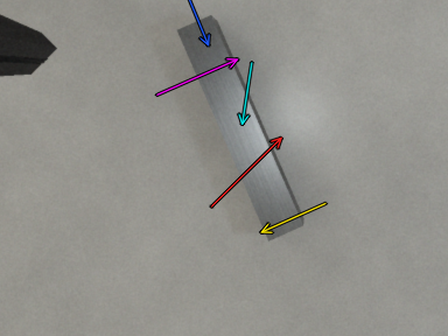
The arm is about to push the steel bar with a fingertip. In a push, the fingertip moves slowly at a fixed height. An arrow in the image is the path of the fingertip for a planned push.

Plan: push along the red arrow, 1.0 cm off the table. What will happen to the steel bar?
It slides, and turns counterclockwise by about 30° (seen from above).
